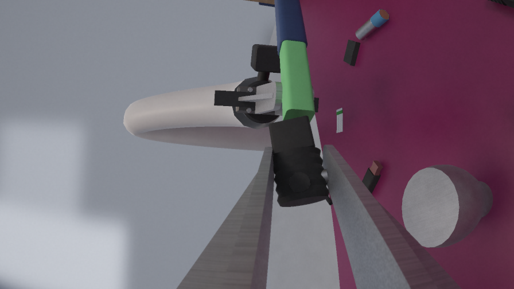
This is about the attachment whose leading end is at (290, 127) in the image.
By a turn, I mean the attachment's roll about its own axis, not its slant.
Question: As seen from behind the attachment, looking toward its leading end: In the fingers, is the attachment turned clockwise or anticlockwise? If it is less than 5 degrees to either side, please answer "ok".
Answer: Anticlockwise
